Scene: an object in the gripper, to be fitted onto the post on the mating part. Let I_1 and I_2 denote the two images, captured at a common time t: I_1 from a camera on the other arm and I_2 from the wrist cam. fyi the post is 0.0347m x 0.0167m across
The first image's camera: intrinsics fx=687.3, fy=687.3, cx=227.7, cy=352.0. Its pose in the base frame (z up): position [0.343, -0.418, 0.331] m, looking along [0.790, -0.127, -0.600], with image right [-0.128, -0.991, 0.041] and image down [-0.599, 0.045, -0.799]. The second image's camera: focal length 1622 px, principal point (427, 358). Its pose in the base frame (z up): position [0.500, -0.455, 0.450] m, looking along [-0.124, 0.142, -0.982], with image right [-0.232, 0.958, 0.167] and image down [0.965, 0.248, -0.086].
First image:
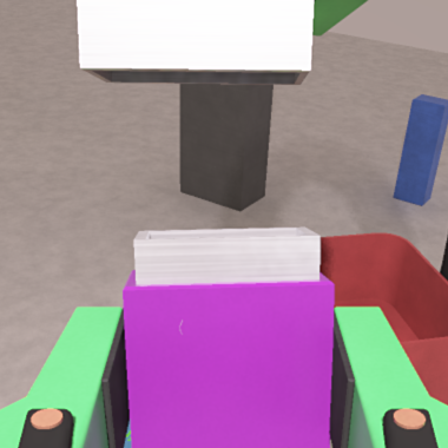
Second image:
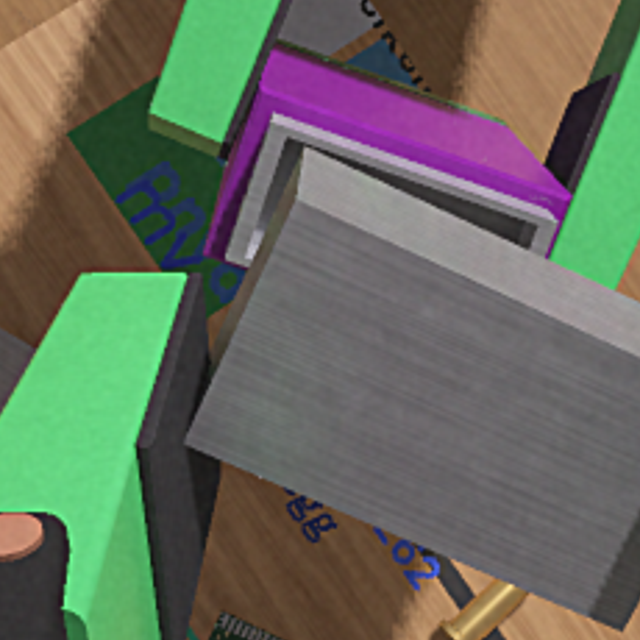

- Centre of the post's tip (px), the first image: (225, 233)
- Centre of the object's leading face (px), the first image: (199, 77)
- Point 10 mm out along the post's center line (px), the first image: (224, 180)
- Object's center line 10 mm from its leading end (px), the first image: (199, 19)
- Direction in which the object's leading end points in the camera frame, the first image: [-0.01, 0.96, 0.27]
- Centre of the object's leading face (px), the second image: (443, 332)
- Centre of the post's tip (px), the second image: (392, 241)
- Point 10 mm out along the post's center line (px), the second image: (397, 259)
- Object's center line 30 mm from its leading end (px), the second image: (466, 424)
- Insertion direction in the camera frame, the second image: [-0.08, -0.27, 0.96]
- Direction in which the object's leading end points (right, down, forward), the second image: [-0.05, -0.26, 0.96]
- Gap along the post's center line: 28.9 mm
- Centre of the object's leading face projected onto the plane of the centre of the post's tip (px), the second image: (421, 268)
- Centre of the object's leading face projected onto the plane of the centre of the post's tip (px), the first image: (203, 232)

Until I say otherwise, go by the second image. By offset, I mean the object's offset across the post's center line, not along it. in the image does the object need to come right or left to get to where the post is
left

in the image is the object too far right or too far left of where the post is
too far right

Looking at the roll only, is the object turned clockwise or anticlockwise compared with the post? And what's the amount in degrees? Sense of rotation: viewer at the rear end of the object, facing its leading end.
Clockwise, 6°

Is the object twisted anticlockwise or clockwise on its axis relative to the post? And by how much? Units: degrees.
Clockwise, 6°

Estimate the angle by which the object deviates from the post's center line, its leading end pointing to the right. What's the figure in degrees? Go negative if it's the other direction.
+2

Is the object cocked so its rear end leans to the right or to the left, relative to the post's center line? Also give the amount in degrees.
Left, 2°

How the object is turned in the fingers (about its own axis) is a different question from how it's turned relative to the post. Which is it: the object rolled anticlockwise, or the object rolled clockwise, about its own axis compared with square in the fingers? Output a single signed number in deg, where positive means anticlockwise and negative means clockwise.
-27

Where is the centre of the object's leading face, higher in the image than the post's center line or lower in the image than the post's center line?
Lower
